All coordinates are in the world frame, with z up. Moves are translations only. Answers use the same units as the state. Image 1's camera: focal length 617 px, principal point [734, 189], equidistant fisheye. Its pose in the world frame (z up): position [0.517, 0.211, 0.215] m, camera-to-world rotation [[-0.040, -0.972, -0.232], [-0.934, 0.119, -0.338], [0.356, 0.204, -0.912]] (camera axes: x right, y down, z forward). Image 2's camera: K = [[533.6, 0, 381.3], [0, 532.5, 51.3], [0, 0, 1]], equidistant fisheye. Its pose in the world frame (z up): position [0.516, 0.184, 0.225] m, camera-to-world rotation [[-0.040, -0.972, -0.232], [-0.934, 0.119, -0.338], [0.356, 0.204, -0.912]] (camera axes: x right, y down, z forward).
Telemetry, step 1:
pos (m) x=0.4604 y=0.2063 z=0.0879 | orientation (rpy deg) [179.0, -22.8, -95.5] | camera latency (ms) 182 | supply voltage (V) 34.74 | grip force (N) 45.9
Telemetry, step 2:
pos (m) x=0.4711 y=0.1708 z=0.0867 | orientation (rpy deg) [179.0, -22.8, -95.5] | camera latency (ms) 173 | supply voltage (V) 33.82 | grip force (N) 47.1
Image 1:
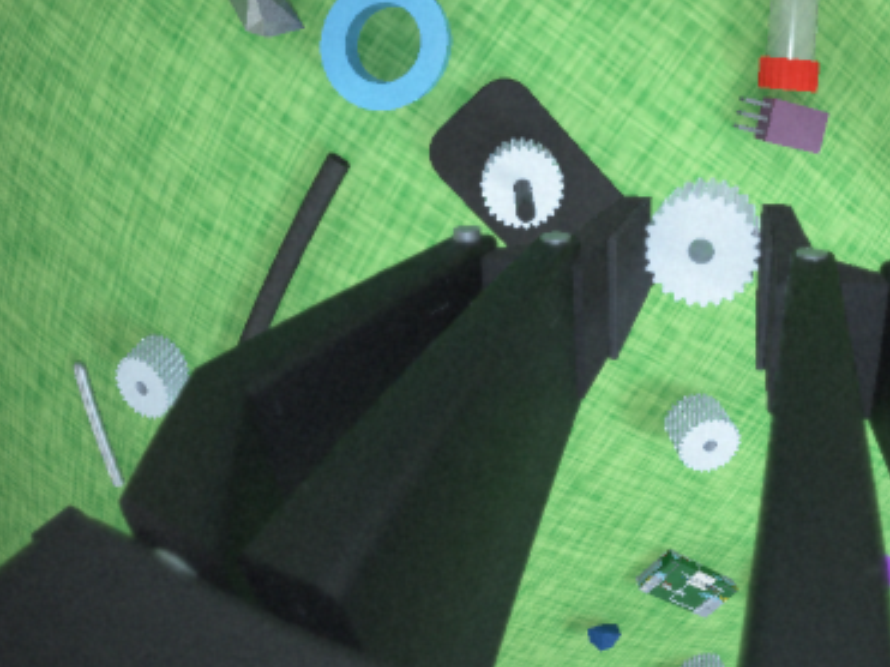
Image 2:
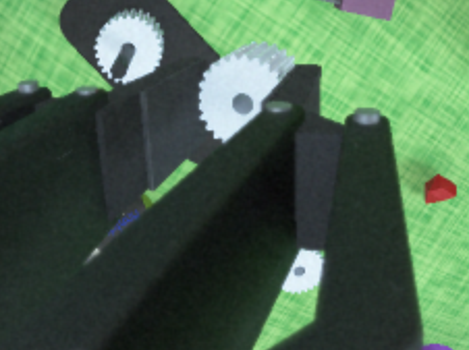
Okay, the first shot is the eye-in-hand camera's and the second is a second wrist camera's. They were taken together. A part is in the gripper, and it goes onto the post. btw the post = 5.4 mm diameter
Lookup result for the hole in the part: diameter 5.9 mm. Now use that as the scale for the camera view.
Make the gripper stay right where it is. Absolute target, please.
x=0.4711 y=0.1708 z=0.0867
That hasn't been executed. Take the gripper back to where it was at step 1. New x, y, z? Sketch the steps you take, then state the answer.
Now at x=0.4711 y=0.1708 z=0.0867
Move by x=-0.0107 y=0.0355 z=0.0012
x: 0.4711 - 0.0107 = 0.4604
y: 0.1708 + 0.0355 = 0.2063
z: 0.0867 + 0.0012 = 0.0879
Answer: x=0.4604 y=0.2063 z=0.0879
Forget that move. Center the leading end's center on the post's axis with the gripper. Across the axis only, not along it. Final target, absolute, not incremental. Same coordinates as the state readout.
x=0.4771 y=0.2152 z=0.0867
